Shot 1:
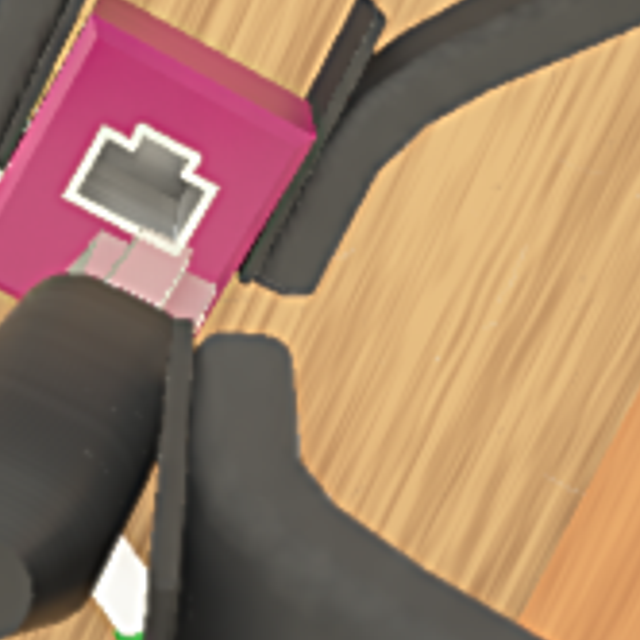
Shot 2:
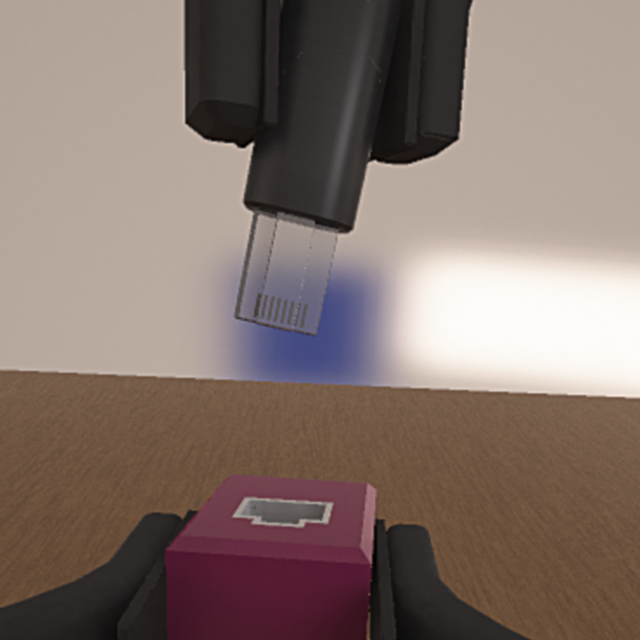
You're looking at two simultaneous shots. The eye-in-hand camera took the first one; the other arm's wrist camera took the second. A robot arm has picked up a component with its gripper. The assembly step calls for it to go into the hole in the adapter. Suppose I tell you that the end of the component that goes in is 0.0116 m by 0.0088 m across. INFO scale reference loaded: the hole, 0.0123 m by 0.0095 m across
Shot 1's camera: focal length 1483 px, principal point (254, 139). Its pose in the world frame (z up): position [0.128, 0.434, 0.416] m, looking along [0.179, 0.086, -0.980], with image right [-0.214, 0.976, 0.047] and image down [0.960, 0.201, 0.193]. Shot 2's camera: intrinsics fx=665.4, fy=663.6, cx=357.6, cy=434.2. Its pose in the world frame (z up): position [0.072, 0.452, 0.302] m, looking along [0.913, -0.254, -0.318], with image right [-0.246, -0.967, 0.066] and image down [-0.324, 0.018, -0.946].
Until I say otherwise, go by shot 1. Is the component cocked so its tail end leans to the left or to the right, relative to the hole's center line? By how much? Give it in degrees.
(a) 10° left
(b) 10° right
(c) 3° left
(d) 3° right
a
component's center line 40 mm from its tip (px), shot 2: (336, 29)

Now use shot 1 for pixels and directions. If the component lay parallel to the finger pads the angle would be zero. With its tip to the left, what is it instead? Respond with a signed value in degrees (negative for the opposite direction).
-10
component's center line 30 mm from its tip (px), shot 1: (52, 428)
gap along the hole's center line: 28.2 mm
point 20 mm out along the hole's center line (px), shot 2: (288, 382)
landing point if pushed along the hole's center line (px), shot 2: (271, 512)
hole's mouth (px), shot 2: (284, 510)
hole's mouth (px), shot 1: (140, 192)
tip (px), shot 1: (146, 288)

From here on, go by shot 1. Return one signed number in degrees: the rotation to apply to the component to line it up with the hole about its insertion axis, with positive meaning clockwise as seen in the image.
6

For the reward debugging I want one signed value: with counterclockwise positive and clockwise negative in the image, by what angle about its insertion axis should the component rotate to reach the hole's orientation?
-6°
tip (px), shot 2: (276, 326)
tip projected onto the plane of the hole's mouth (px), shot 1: (161, 190)
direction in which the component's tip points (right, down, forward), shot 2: [-0.22, 0.96, 0.18]
